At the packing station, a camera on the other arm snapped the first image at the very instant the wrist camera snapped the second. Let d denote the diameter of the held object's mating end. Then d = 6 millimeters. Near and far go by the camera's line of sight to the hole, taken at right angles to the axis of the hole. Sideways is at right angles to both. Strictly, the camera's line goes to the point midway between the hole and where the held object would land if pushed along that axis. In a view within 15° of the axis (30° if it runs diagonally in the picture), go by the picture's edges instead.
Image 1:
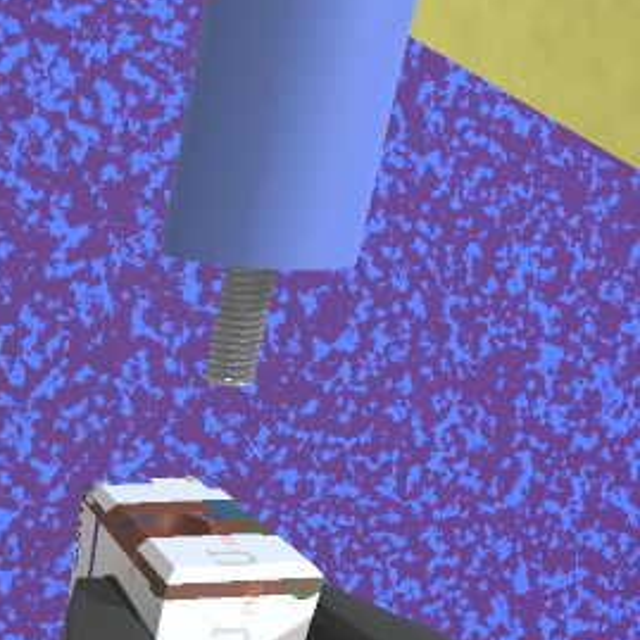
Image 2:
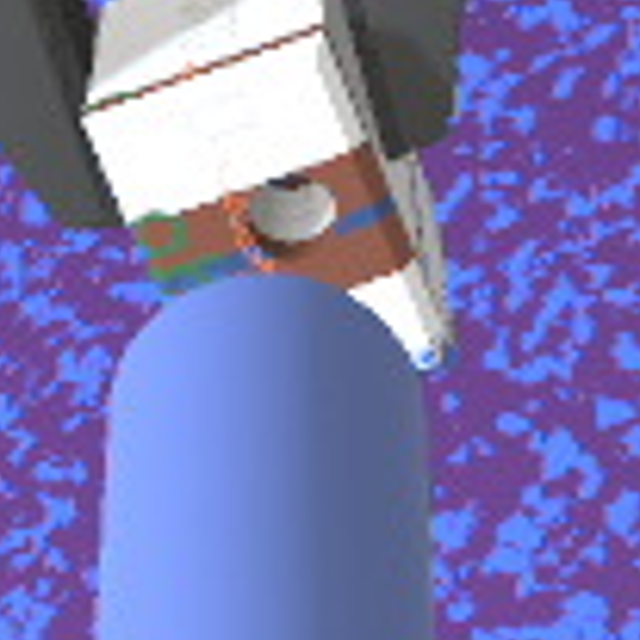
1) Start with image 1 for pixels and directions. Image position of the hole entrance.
(182,524)
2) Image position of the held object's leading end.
(228,380)
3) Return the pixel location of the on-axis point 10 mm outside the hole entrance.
(196,453)
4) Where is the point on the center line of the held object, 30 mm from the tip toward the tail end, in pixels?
(286,100)
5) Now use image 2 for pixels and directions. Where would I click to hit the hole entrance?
(291,218)
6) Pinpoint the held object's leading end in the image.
(266,322)
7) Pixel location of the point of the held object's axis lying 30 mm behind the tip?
(265,536)
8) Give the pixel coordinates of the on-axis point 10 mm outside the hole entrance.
(292,270)
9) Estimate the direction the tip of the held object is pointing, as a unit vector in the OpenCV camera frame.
[0.00, -0.25, 0.97]
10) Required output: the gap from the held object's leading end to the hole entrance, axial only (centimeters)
2.0 cm
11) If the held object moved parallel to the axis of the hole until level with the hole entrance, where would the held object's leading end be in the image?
(267,213)
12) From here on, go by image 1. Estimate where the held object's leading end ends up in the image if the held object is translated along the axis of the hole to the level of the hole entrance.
(197,526)
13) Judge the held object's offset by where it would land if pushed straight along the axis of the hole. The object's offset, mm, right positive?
2 mm
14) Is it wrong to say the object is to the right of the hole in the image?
No
